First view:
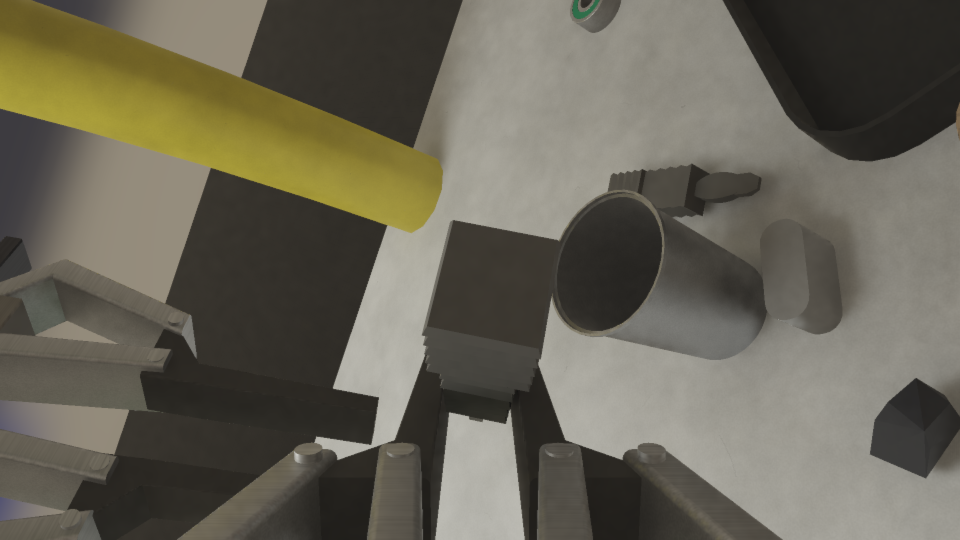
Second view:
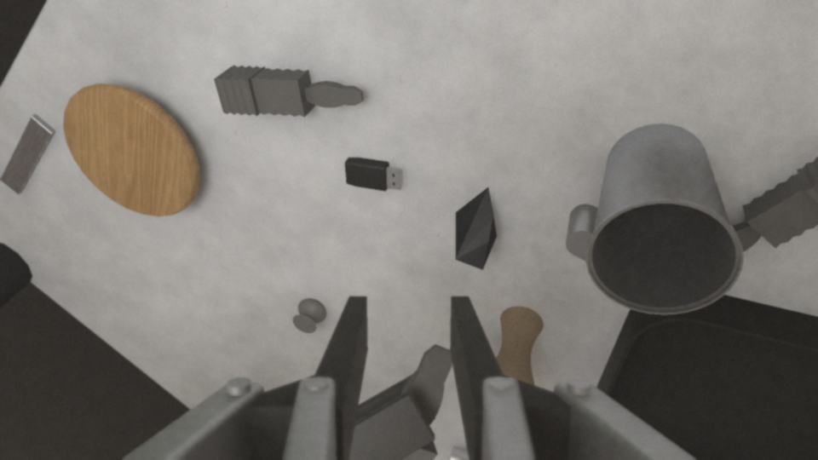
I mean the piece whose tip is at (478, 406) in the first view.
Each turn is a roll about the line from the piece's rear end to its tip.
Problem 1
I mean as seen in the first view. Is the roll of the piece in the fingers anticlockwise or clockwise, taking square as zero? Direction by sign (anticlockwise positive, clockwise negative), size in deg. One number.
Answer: -11
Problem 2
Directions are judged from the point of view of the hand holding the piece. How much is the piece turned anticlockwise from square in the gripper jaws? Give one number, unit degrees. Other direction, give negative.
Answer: -11
